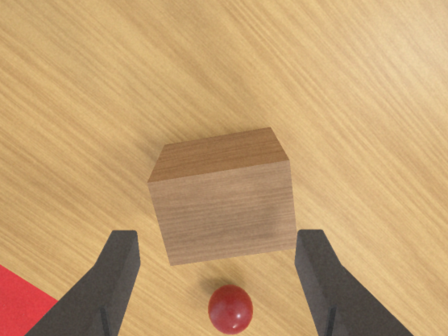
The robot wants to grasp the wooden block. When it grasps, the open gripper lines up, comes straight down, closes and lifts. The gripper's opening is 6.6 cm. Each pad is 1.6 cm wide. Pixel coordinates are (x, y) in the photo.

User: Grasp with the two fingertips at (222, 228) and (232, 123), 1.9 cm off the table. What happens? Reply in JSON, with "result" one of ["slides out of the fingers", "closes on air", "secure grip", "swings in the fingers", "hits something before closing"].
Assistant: {"result": "secure grip"}
